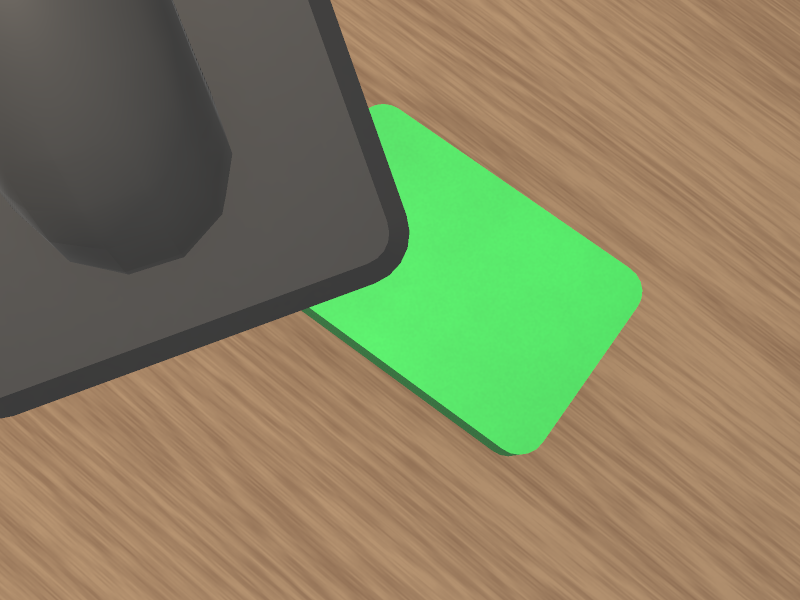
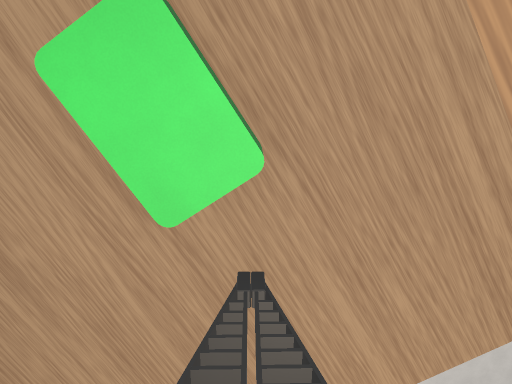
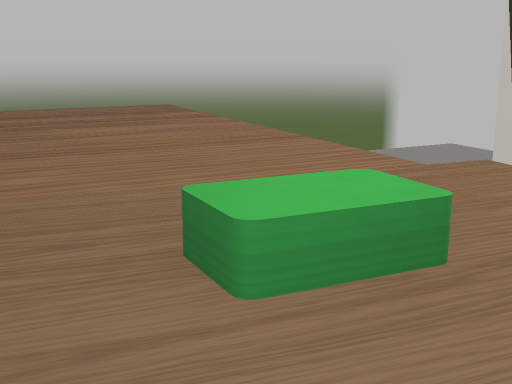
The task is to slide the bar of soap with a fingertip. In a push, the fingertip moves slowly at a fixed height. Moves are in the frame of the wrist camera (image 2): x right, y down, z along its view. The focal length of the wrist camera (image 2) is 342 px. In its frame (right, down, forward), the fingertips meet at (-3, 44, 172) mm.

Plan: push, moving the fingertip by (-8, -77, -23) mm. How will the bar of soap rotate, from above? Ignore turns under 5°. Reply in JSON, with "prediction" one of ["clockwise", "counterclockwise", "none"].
{"prediction": "counterclockwise"}
